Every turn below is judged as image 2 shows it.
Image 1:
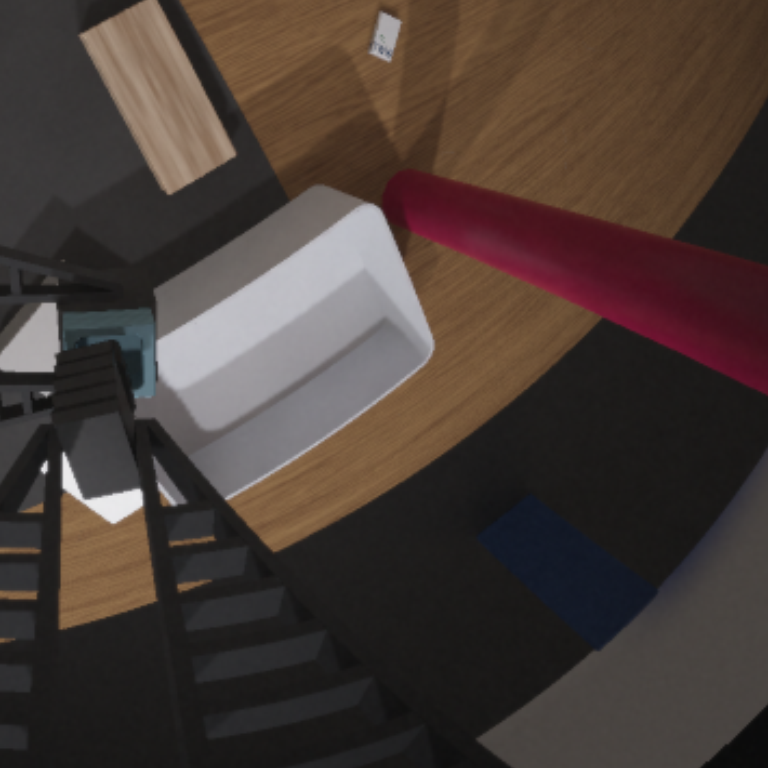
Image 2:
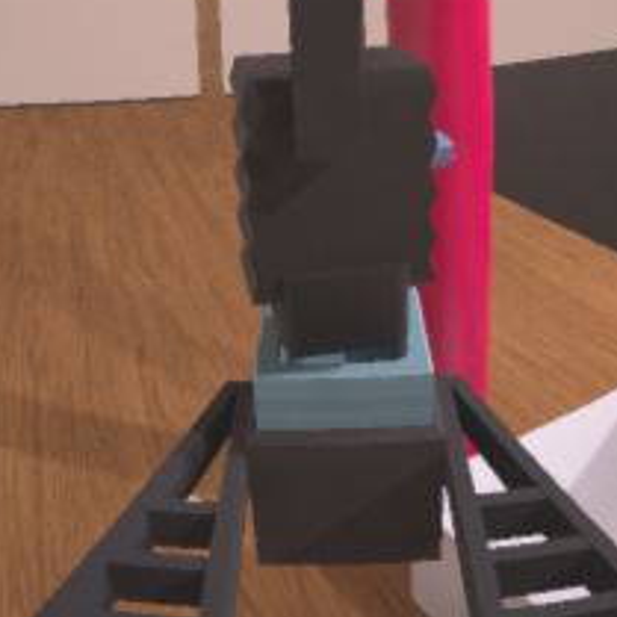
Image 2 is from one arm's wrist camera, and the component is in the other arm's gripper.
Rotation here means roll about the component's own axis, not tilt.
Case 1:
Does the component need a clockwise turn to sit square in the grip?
yes
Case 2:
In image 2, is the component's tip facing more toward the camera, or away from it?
away
